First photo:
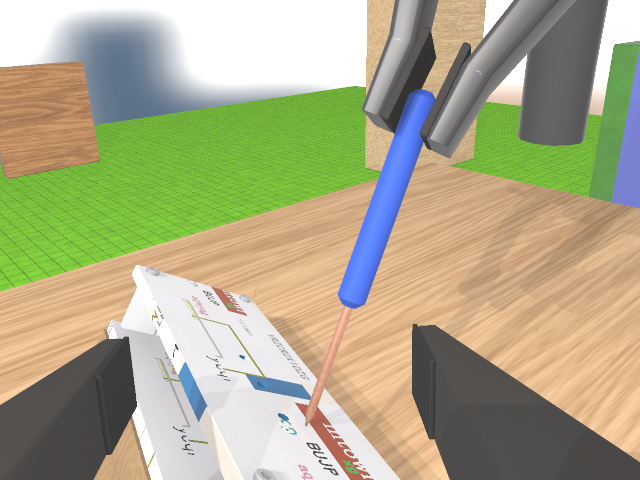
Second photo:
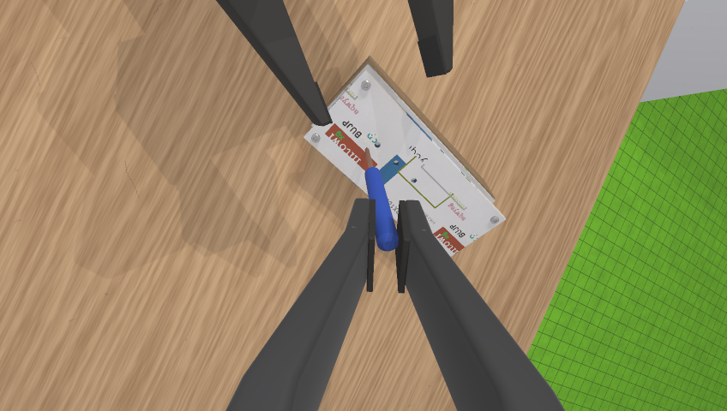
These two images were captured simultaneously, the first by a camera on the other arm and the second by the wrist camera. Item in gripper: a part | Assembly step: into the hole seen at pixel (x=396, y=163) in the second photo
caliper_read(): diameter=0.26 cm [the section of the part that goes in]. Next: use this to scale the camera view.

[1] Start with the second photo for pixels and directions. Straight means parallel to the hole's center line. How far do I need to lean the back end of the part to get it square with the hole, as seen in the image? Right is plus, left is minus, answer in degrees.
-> -7.0°
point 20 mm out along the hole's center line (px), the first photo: (290, 327)
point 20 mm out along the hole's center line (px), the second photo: (397, 176)
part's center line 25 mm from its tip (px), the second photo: (370, 163)
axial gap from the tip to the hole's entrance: 0.2 mm
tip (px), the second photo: (366, 147)
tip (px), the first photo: (305, 426)
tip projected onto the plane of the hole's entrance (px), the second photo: (366, 147)
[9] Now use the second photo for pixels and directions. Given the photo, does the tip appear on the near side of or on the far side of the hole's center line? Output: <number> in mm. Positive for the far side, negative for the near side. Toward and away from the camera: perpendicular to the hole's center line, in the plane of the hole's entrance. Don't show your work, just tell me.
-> -10.3
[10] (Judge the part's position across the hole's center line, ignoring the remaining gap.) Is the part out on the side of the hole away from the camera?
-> No
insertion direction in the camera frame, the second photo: [0.05, -0.50, 0.87]
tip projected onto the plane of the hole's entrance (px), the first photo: (305, 426)
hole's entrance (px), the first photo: (262, 384)
